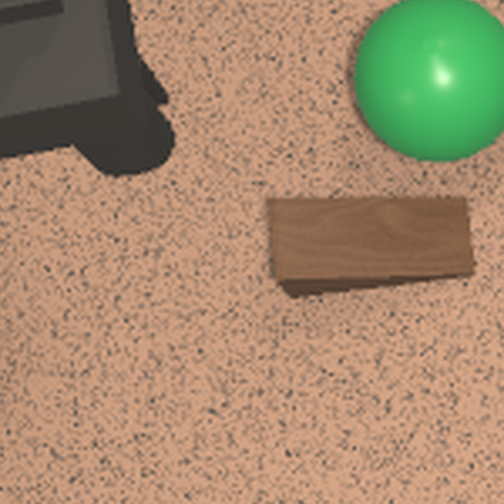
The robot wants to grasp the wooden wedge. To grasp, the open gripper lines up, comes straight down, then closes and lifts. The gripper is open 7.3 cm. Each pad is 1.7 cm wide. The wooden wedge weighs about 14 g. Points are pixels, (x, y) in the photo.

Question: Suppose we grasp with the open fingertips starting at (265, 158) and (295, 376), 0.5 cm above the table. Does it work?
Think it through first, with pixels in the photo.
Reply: Way in: clear.
The fingers overlap it by 2.0 cm from their tips.
Width at the pads: 2.5 cm
Once gripped, the pads press on it head-on.
Weight: about 14 g
Center of mass: (351, 244), 2.1 cm horizontally from the middle of where it's gripped
The pads can hold that.
Answer: Yes
